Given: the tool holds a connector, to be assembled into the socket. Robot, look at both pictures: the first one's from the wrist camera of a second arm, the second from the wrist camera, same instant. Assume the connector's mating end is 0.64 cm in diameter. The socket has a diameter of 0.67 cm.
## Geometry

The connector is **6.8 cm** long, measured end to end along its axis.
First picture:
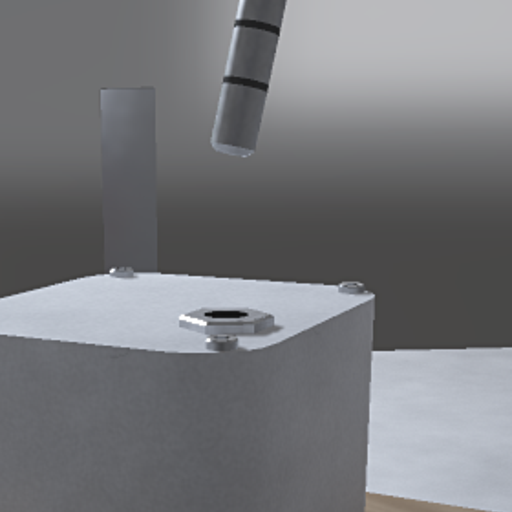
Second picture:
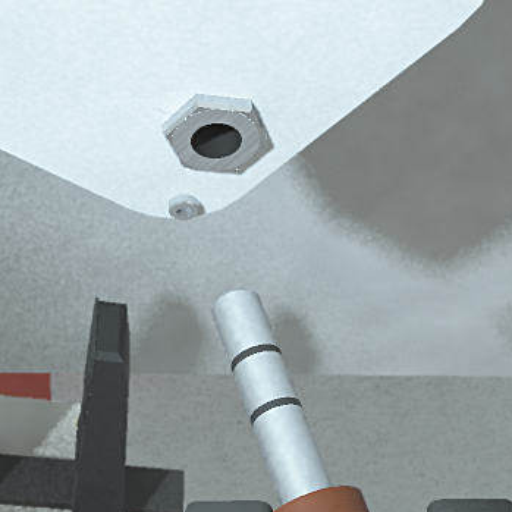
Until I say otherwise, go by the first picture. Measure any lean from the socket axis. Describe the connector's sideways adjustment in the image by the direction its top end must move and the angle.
Left, 12°
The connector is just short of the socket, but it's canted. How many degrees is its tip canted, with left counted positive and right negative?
+12°
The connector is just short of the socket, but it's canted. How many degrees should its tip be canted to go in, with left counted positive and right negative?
-12°
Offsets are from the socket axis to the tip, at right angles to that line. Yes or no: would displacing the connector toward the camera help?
No
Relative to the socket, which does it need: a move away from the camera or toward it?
away
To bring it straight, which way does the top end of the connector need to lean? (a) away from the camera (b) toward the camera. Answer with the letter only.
b
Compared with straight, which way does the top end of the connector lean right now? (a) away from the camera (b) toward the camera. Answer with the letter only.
a
